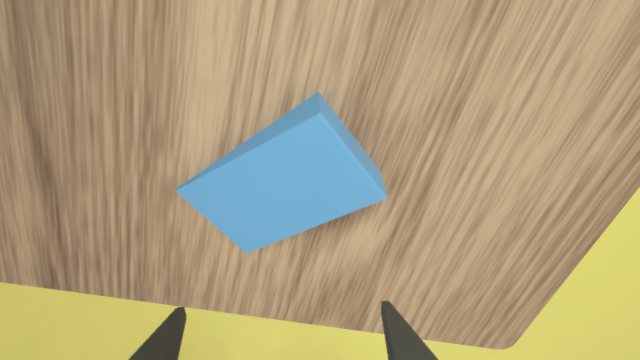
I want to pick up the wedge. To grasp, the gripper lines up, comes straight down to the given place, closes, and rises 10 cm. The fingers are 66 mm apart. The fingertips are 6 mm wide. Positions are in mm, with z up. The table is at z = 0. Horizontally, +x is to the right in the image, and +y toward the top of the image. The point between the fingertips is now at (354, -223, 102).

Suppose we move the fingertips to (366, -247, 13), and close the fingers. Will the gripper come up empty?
Yes.

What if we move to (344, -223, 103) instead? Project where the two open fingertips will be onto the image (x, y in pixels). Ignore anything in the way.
(153, 314) and (350, 308)

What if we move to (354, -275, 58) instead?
(223, 308) and (359, 304)

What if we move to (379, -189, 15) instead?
(269, 106) and (413, 103)
